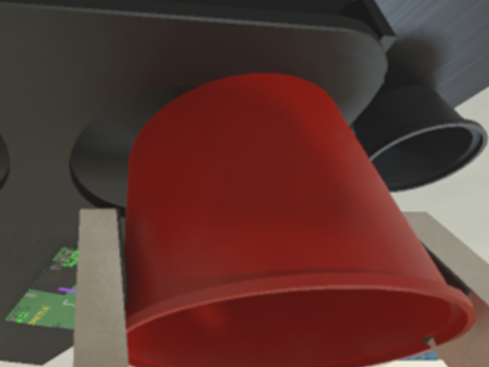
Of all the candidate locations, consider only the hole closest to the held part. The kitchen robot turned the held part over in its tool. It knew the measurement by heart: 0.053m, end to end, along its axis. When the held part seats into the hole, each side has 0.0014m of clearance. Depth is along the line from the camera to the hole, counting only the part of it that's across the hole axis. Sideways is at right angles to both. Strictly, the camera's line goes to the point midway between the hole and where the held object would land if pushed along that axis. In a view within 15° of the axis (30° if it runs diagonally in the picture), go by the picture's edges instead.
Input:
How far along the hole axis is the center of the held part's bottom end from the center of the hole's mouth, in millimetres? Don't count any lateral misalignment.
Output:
0.3 mm

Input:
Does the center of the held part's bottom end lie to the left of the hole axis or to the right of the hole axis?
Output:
right

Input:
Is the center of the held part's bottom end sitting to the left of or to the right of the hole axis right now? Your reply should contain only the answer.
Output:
right

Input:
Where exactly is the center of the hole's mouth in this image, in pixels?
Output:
(166, 168)

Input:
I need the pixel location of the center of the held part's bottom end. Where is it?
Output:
(227, 157)

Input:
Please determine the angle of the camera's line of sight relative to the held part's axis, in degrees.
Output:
50

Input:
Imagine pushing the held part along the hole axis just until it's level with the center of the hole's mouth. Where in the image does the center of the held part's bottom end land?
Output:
(226, 156)

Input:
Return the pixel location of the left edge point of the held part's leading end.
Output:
(131, 177)

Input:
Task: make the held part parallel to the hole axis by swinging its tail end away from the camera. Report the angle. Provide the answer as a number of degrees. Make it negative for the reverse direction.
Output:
0
